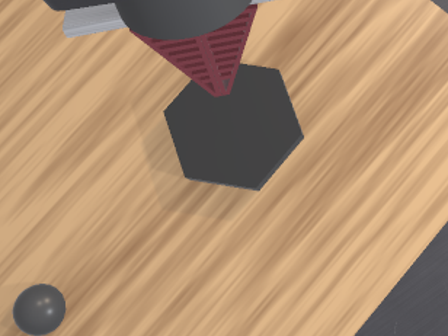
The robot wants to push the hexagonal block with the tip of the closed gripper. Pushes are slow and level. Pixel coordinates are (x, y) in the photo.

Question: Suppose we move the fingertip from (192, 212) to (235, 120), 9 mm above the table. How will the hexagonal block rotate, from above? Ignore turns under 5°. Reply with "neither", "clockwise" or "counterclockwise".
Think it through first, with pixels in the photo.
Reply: In the photo, it goes mostly up.
The center of mass is at (234, 124).
The push's line passes through the center of mass.
Pushing up, through the center of mass, slides it with almost no turn.
Answer: neither
